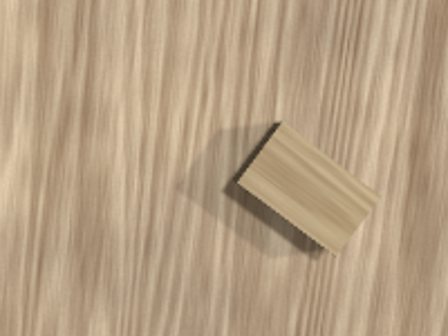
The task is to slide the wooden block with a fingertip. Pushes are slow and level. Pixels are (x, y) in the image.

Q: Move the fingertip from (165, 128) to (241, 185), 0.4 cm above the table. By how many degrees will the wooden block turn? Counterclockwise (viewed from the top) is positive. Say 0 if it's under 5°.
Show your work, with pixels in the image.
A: In the image, it goes mostly right.
The center of mass is at (304, 187).
The push's line passes below the center of mass.
Pushing right, below the center of mass, turns it counterclockwise.
Answer: 19
